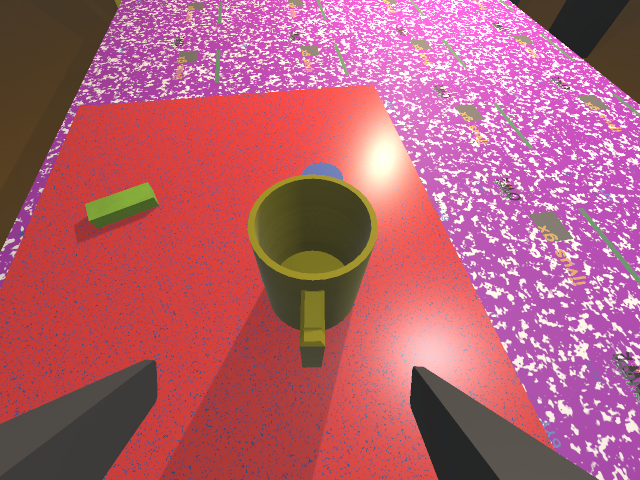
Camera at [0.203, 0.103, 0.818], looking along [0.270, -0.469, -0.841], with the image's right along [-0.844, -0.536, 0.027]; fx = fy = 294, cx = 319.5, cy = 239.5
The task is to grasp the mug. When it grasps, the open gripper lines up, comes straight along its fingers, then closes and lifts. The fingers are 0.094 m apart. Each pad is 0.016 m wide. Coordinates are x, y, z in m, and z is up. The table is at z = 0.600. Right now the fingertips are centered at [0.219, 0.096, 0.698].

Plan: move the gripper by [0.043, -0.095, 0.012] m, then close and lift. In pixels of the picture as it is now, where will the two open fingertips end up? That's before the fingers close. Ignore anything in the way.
[233, 161] and [411, 166]

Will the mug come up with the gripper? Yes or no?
No

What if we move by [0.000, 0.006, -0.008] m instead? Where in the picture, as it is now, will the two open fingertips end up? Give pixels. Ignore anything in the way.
[153, 397] and [398, 403]

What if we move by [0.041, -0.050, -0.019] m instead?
[192, 254] and [366, 259]

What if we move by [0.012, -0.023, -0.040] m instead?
[209, 336] and [385, 341]

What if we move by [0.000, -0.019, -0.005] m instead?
[199, 338] and [425, 343]
